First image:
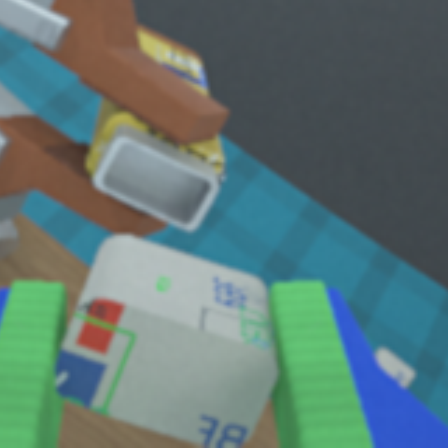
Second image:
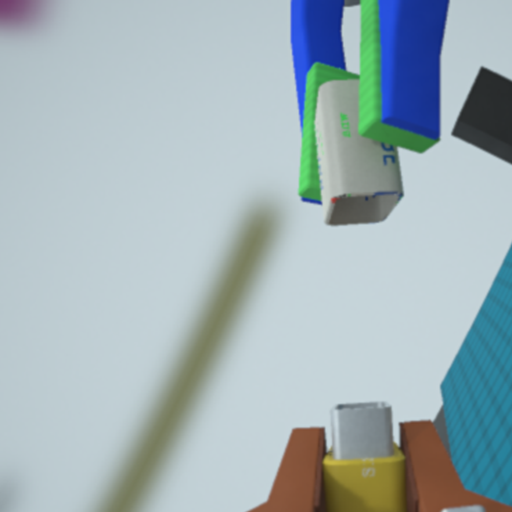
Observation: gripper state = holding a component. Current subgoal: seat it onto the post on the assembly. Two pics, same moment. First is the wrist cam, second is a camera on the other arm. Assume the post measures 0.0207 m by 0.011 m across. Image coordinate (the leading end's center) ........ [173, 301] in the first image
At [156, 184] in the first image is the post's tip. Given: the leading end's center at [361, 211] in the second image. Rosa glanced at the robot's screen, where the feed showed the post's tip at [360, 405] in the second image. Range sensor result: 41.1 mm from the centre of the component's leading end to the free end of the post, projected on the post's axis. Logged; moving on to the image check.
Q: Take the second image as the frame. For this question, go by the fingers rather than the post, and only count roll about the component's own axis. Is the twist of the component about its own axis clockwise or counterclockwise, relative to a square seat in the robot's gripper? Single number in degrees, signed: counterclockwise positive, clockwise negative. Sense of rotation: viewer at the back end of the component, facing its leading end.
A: -20
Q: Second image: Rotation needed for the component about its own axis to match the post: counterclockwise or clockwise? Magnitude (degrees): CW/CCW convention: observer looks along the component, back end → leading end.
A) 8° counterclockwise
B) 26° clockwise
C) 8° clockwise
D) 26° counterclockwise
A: C
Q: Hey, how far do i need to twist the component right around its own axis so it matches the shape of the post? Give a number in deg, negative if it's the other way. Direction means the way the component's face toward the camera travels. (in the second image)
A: -8
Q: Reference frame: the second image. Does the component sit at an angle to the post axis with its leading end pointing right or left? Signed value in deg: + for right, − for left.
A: 2
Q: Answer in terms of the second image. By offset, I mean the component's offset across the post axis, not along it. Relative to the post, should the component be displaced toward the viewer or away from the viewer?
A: Toward the viewer
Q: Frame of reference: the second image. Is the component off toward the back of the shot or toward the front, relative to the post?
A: Toward the back
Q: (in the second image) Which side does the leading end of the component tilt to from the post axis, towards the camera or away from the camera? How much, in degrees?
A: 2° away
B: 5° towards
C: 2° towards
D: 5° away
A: D
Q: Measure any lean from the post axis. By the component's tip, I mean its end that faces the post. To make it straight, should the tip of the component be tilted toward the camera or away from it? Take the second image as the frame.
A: The tip should be tilted 5° toward the camera.
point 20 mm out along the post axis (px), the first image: [156, 223]
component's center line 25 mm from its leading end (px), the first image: [164, 374]
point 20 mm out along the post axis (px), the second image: [354, 304]
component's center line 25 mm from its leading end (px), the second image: [349, 109]
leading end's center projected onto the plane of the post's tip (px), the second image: [374, 403]
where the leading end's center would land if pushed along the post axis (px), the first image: [169, 205]
